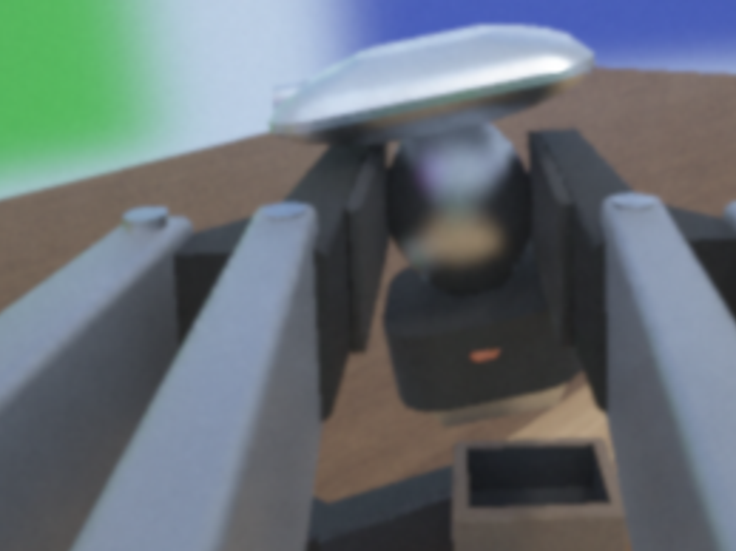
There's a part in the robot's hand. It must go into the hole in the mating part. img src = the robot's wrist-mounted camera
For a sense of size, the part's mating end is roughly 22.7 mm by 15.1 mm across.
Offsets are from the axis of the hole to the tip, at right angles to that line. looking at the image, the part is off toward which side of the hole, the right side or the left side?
the left side
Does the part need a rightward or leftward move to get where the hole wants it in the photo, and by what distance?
Rightward, 5.7 mm
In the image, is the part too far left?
Yes
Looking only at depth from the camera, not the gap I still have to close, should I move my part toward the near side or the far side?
Toward the near side.
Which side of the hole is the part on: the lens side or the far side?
the far side
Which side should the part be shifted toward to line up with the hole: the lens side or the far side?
the lens side
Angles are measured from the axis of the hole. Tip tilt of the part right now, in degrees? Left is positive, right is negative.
-10.2°
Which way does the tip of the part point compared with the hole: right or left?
Right
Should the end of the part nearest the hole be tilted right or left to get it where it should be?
left
